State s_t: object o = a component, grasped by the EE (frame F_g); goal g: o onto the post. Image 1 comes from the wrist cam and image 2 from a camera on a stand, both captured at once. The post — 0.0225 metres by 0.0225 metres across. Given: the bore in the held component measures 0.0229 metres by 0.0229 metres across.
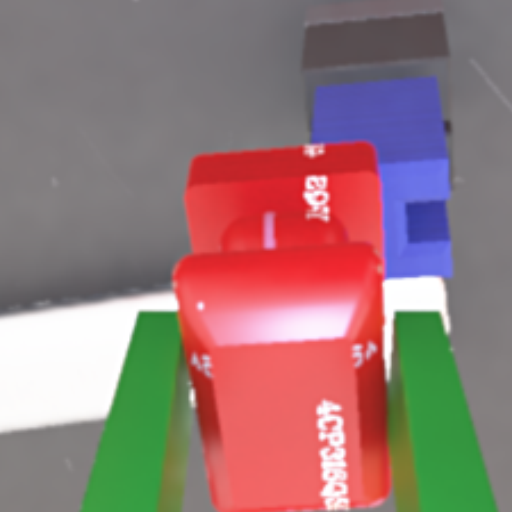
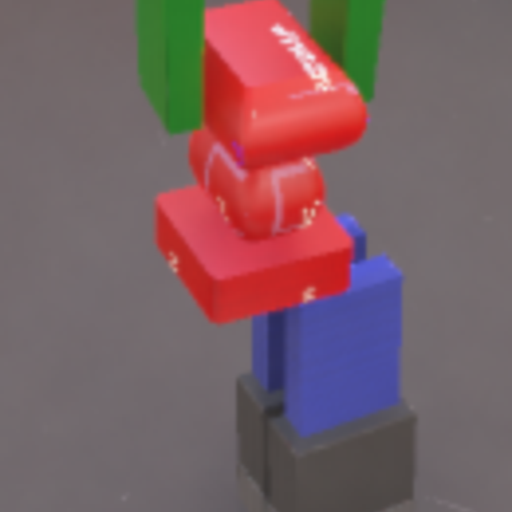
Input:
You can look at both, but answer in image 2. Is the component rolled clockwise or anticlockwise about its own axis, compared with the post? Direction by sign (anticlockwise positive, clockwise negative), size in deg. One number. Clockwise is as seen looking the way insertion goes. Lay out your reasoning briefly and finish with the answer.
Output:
Across its leading end, its midline runs from (182, 283) to (320, 248)
Matched to the post, that would run from (183, 284) to (319, 247)
So it's rolled about 2° clockwise
Answer: -2

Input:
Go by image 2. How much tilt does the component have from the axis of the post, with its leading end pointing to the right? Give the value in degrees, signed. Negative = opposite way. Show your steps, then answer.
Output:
Leading end at (251, 265)
50 mm back along its center line: (260, 49)
If it were straight, that would be at (247, 53)
The difference has a component of 12.8 px to the right
At about 5.42 px/mm, that's 12.8 / 5.42 = 2.4 mm
Its tail end leans asin(2.4 / 50) = 3° that way, so its leading end points to the left
Answer: -3

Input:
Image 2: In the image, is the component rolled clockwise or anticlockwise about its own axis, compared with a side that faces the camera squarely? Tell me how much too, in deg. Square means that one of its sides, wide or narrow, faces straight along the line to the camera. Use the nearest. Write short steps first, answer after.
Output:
Across its leading end, its midline runs from (182, 283) to (320, 248)
Square to the camera, that would run from (176, 262) to (327, 268)
So it's rolled about 26° anticlockwise
Answer: anticlockwise, 26 deg

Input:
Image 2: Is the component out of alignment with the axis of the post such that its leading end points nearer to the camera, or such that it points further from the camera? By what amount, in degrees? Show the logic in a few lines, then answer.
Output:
If it were straight, the component would be seen about 51° from end-on
It's seen about 53° from end-on
Its tail end leans 53 - 51 = 2° further from the camera, so its leading end points nearer to the camera
Answer: nearer, 2 deg

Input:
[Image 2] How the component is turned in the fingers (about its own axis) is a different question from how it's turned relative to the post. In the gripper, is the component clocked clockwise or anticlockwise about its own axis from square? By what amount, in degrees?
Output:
anticlockwise, 5 deg

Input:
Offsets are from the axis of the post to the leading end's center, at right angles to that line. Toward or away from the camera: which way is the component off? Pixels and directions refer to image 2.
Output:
Toward the camera

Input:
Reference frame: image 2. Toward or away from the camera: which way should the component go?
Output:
Away from the camera
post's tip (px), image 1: (382, 230)
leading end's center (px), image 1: (289, 229)
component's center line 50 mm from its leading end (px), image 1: (289, 419)
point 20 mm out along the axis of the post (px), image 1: (384, 296)
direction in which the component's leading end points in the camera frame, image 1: [0.00, -0.60, 0.80]
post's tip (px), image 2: (325, 253)
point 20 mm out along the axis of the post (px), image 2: (326, 172)
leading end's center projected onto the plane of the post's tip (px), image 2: (251, 269)
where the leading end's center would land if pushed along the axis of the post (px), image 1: (289, 226)
